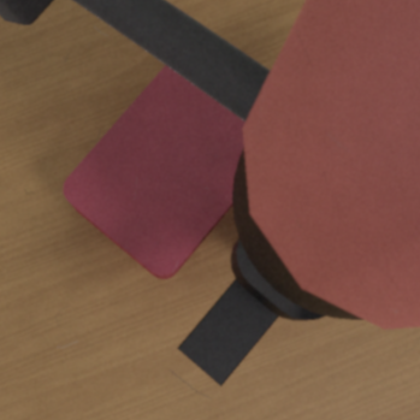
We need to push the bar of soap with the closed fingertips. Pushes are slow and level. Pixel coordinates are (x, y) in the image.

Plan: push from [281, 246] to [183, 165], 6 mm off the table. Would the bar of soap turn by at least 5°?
No
